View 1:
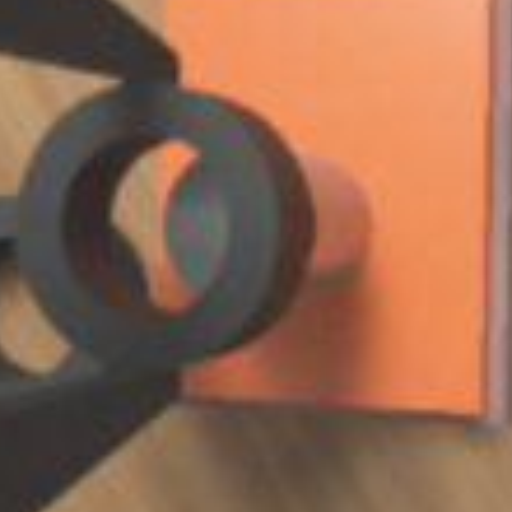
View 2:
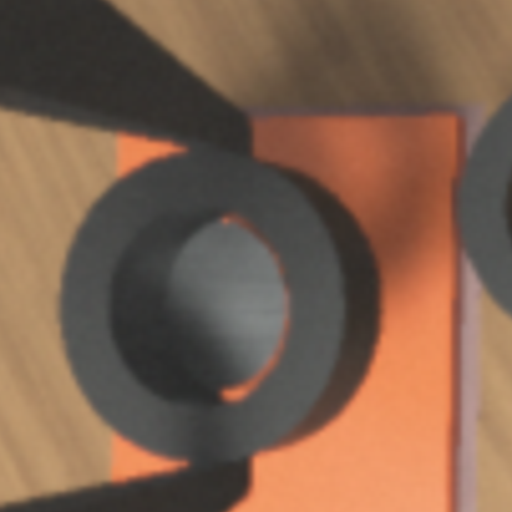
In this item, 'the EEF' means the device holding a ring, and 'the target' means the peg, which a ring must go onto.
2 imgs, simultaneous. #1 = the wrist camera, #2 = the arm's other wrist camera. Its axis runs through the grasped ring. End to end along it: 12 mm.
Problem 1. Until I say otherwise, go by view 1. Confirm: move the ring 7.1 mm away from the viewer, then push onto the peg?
Not yet. That move goes the wrong way. Move the ring 7.1 mm toward the viewer. Then push it straight on.

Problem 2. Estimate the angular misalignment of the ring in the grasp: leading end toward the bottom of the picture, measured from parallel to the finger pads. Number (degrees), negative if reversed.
0
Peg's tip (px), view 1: [237, 226]
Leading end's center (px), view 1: [188, 226]
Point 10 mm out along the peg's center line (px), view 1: [204, 226]
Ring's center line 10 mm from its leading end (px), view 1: [151, 226]
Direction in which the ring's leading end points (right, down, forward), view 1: [0.23, 0.00, 0.97]
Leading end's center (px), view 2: [247, 306]
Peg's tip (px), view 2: [204, 306]
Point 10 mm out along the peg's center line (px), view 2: [162, 306]
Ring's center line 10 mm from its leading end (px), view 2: [207, 306]
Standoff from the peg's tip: 1.3 mm
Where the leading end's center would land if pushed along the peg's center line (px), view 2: [252, 306]
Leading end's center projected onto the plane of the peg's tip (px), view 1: [192, 226]
